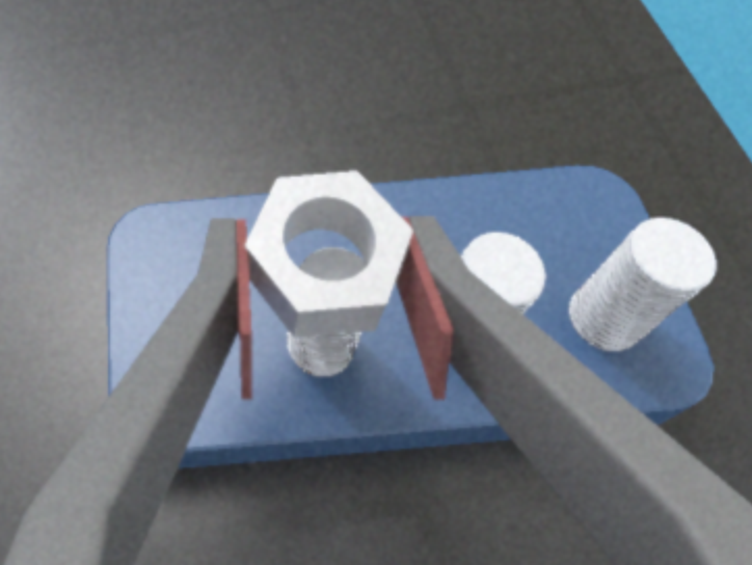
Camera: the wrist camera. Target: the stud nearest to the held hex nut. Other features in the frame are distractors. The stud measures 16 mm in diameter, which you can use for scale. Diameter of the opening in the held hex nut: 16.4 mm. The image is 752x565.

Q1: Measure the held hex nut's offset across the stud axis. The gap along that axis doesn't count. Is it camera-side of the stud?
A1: Yes.
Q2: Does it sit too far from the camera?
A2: No.
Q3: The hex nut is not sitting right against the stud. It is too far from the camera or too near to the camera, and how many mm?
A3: Too near to the camera, by 1.0 mm.
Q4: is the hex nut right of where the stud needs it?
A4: no
